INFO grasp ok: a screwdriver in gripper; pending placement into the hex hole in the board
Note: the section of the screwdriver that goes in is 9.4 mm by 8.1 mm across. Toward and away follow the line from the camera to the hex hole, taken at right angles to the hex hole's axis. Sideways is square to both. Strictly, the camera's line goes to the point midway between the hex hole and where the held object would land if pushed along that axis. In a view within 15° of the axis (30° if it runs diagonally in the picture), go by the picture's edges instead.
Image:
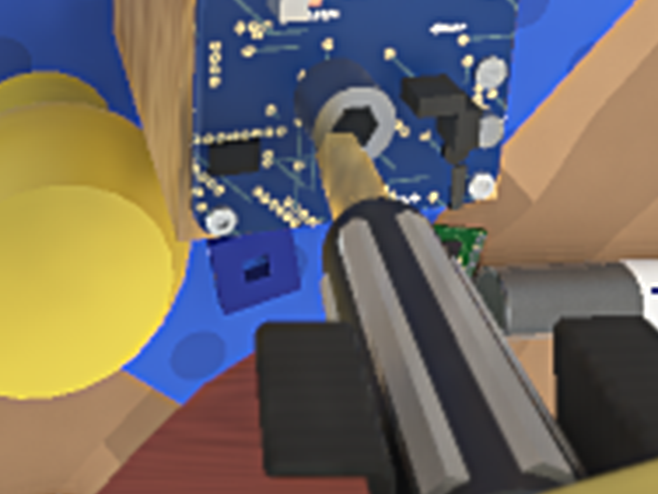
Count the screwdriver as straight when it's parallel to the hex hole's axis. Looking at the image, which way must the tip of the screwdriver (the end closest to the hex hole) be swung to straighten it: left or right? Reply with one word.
left

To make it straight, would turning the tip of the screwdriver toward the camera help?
Yes

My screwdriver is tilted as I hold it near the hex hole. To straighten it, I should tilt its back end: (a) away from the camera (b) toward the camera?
a

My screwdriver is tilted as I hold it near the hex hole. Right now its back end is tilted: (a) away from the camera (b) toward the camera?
b

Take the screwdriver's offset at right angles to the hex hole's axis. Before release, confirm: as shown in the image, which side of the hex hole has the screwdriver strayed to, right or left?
Left

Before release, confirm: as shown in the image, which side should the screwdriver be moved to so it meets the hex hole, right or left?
Right
